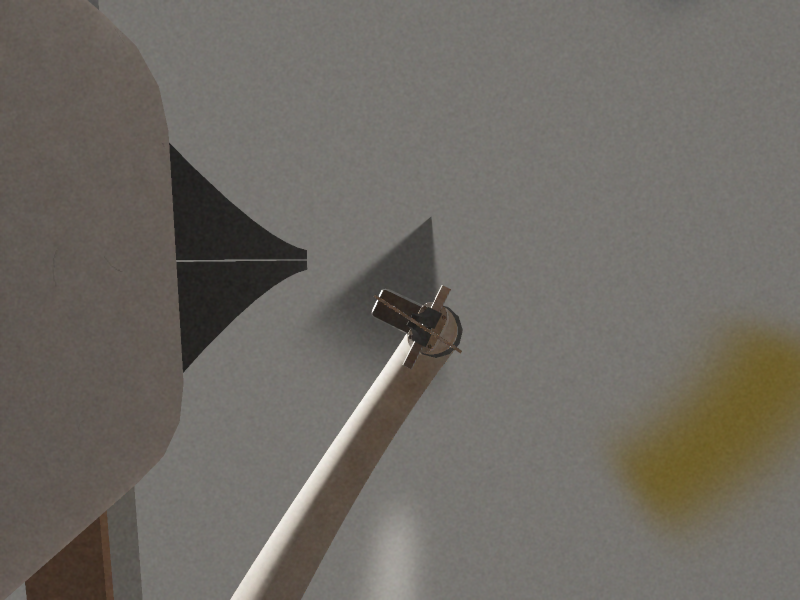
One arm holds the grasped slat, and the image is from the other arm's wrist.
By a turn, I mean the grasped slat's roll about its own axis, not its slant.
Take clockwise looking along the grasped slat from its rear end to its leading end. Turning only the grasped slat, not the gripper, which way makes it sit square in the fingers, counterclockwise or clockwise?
clockwise

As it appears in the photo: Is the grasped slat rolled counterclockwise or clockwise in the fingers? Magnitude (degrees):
6.5 deg clockwise
